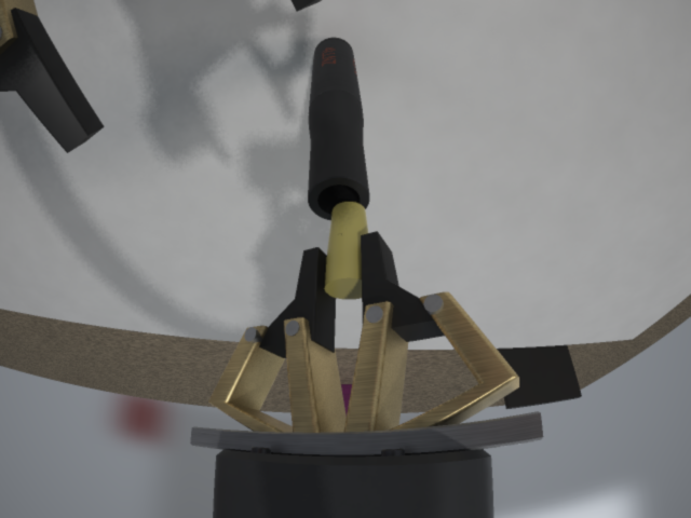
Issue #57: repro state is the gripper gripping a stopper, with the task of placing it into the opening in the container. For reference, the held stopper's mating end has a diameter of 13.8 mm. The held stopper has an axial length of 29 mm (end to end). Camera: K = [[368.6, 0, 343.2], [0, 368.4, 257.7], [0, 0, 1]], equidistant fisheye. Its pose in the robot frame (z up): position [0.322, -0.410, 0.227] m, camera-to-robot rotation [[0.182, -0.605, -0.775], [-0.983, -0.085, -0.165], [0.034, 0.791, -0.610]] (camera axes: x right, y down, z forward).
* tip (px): (349, 212)
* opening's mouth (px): (338, 200)
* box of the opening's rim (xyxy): [317, 184, 360, 215]
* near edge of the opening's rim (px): (337, 184)
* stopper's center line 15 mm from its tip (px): (349, 249)
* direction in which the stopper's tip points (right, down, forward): [0.01, -0.85, 0.52]
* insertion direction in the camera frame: [-0.03, -0.79, 0.61]
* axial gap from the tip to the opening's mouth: 1.7 mm
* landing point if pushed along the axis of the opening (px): (348, 208)
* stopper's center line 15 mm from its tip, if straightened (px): (351, 245)

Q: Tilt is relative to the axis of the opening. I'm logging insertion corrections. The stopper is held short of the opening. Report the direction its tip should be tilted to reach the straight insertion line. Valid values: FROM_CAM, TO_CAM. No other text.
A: FROM_CAM

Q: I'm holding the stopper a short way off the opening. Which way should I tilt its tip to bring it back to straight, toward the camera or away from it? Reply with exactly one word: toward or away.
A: away

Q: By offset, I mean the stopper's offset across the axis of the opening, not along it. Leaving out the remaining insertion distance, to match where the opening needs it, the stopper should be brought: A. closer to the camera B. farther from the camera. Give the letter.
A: A

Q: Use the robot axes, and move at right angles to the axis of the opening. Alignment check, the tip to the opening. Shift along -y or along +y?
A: +y

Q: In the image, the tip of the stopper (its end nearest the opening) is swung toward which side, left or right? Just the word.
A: right

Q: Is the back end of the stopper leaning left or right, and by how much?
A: Left, 3°

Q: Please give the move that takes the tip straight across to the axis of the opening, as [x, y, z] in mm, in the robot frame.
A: [3.3, 4.1, 0.0]

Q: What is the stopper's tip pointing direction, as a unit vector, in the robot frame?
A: [0.12, -0.02, -0.99]

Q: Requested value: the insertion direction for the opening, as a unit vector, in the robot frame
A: [0.00, 0.00, -1.00]
